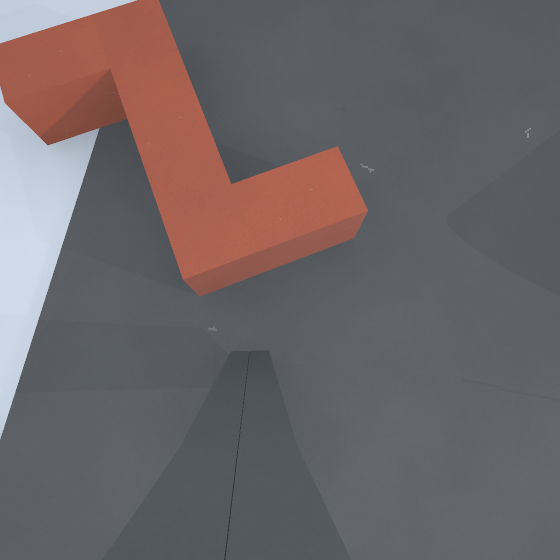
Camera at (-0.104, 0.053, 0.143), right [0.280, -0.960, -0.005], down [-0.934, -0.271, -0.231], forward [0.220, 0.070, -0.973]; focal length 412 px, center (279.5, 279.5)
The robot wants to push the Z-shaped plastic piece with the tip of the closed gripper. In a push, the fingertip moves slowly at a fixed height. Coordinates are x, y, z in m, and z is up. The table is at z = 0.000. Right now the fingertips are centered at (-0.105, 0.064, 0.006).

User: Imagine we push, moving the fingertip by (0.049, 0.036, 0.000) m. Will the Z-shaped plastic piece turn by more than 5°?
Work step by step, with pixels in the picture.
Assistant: The push goes from (251, 369) to (196, 206).
In the picture, it goes mostly up.
The center of mass is at (178, 145). Projected to the push's height, it's at (182, 155).
The push's line passes through the center of mass.
Pushing up, through the center of mass, slides it with almost no turn.
Answer: No.

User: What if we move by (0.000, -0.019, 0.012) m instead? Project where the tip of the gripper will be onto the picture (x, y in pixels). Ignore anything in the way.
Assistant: (310, 386)
